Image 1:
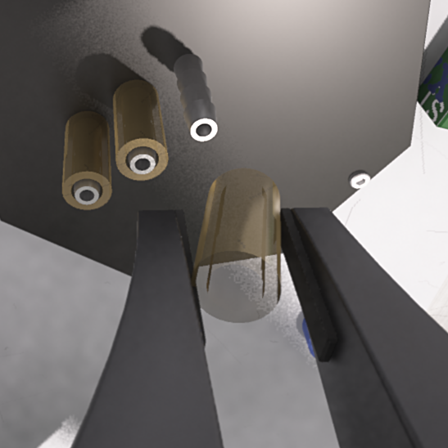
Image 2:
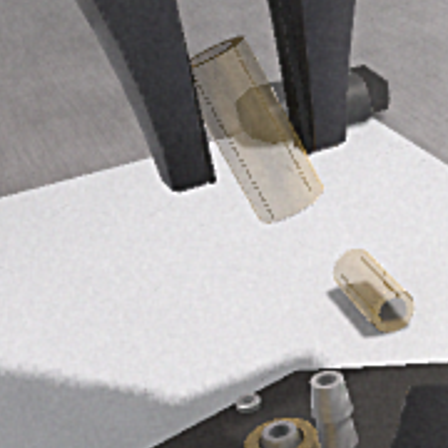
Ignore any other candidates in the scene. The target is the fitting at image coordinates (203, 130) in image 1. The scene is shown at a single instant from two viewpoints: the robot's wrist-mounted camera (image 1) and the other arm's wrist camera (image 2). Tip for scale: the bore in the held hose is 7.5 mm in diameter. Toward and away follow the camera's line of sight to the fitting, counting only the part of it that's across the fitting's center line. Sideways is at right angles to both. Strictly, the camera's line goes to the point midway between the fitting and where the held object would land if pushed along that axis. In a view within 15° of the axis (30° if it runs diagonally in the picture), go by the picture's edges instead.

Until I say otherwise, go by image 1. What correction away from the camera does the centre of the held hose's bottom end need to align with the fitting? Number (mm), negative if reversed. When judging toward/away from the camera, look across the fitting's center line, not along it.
5.1
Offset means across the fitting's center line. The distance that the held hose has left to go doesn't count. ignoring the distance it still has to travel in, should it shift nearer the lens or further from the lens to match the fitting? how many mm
further from the lens, 5.1 mm
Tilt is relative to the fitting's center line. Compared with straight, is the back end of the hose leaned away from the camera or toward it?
Toward the camera
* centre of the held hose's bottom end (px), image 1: (243,198)
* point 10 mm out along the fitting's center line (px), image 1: (210,158)
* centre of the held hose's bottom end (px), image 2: (292,205)
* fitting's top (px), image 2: (326,379)
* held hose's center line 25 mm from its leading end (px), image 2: (212,58)
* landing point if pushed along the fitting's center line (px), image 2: (321,360)
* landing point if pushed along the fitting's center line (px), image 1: (216,105)
